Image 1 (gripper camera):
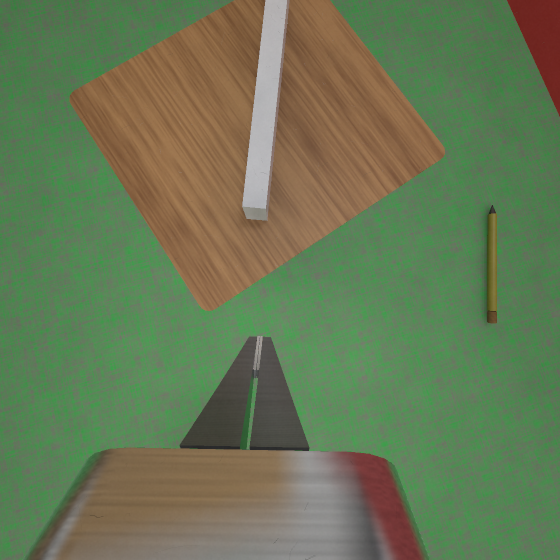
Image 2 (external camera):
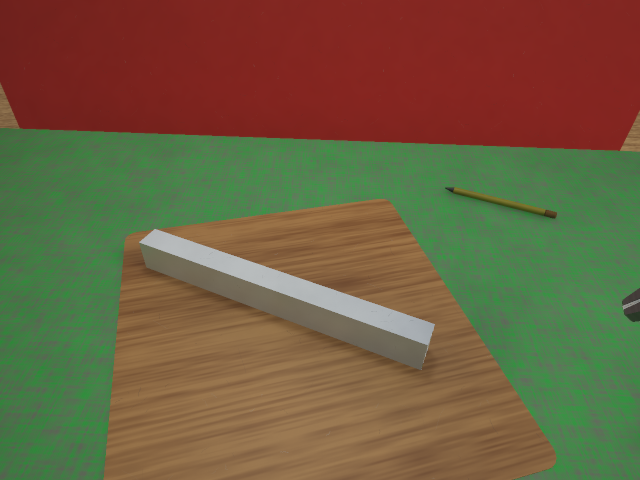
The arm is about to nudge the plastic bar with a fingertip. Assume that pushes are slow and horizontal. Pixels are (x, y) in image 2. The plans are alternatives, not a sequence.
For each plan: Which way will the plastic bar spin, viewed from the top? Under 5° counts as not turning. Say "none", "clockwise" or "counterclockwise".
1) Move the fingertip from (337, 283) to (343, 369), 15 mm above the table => clockwise
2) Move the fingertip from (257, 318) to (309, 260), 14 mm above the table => counterclockwise
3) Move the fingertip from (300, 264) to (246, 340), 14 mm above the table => clockwise
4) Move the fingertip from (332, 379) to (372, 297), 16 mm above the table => counterclockwise
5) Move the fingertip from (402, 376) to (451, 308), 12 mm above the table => counterclockwise
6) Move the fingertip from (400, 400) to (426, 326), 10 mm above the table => counterclockwise
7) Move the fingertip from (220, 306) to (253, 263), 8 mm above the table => clockwise
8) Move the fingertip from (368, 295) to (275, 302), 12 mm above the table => clockwise
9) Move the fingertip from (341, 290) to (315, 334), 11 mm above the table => clockwise
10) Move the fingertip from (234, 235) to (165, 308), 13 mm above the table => counterclockwise
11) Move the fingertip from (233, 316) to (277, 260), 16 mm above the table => clockwise
